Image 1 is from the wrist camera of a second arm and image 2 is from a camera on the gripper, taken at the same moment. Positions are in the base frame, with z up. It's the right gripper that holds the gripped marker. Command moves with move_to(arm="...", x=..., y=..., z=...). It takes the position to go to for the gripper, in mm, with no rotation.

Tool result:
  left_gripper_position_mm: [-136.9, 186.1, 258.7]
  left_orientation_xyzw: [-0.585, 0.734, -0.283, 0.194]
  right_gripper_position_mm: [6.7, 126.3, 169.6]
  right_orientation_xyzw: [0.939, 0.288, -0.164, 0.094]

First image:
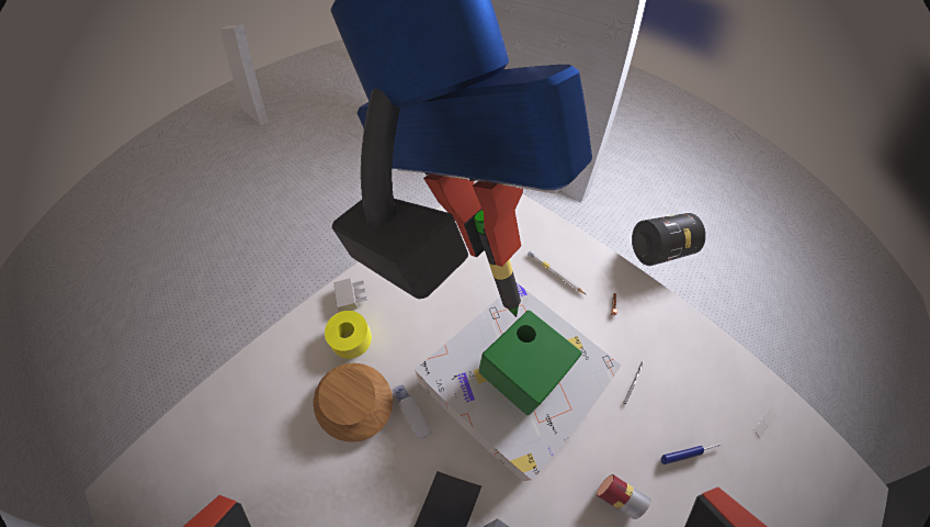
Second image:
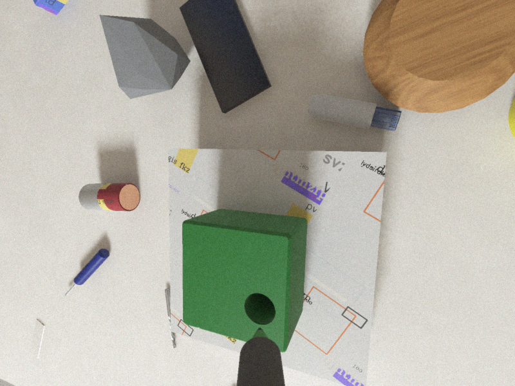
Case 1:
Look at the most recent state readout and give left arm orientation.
[-0.585, 0.734, -0.283, 0.194]

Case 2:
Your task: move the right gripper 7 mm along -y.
move_to(arm="right", x=6.7, y=119.3, z=169.6)
